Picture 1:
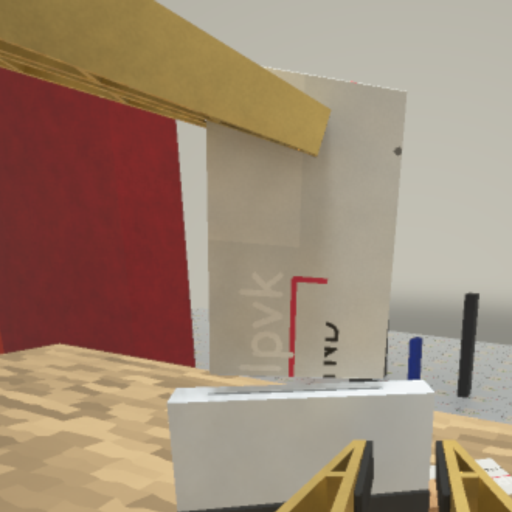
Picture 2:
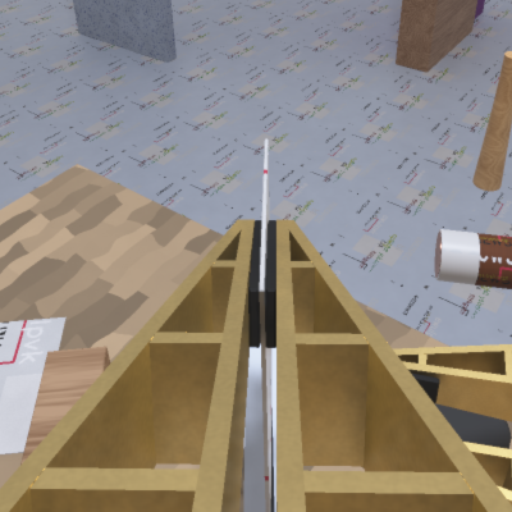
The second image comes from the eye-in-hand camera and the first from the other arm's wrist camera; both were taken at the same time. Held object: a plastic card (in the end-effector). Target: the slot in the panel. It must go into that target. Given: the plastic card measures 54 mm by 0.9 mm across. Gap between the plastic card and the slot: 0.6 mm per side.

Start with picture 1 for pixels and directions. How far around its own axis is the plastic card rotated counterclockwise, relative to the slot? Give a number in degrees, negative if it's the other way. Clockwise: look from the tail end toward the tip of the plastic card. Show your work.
Across its tip, its midline runs from [214, 374] to [378, 378]
Matched to the slot, that would run from [214, 375] to [378, 378]
So it's rolled about 2° clockwise
=> -2

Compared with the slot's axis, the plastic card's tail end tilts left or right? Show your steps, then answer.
Tip at [300, 376]
50 mm back along its center line: [306, 213]
If it were straight, that would be at [297, 212]
The difference has a component of 8.6 px right
At about 3.51 px/mm, that's 8.6 / 3.51 = 2.5 mm
Its tail end leans asin(2.5 / 50) = 3° that way, so its tip points left
=> right

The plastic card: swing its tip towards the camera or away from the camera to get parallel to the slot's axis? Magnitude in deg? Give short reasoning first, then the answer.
If it were straight, the plastic card would be seen about 73° from end-on
It's seen about 74° from end-on
Its tail end leans 74 - 73 = 1° away from the camera, so its tip points towards the camera
=> away, 1 degree
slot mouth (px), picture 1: [298, 390]
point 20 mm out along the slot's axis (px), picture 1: [297, 329]
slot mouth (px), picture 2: [269, 461]
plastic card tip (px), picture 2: [269, 450]
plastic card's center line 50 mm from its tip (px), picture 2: [267, 322]
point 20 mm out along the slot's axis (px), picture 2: [269, 419]
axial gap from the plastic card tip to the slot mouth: 4.7 mm
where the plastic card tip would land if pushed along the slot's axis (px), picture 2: [270, 460]
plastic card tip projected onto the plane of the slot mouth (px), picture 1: [300, 390]

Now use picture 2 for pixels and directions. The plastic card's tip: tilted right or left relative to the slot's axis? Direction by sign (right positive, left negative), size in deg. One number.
0
